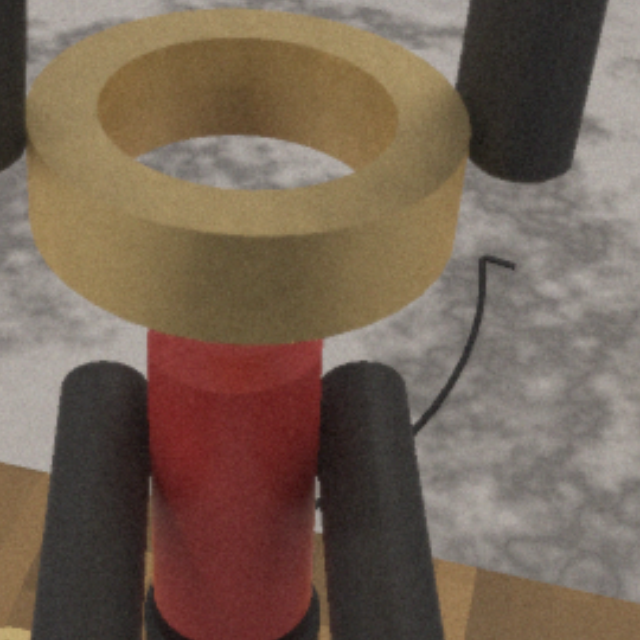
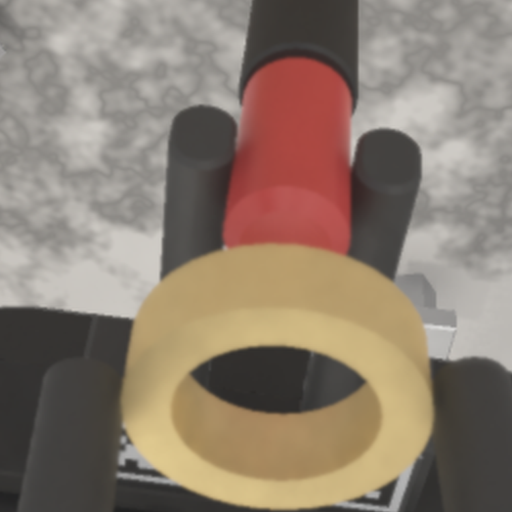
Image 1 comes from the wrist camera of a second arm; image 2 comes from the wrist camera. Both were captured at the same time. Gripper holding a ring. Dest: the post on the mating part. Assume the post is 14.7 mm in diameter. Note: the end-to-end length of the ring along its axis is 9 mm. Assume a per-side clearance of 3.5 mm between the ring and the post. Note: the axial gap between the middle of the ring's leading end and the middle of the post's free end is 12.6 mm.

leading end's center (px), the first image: (242, 210)
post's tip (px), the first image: (235, 317)
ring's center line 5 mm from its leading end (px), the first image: (245, 154)
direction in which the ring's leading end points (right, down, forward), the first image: [-0.03, 0.85, 0.53]
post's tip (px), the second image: (285, 247)
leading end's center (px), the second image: (278, 350)
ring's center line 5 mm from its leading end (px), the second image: (277, 385)
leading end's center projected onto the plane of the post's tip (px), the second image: (284, 273)
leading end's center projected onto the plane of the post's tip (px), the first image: (240, 345)
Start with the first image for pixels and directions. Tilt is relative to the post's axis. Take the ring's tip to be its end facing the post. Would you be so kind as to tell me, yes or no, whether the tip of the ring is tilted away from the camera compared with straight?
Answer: Yes
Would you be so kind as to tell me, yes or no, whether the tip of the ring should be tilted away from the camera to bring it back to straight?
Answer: No
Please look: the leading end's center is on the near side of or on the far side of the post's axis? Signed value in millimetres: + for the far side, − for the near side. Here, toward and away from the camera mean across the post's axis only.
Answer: -3.8
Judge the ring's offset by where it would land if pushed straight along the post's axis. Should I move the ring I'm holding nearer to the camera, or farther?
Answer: I should move it farther.
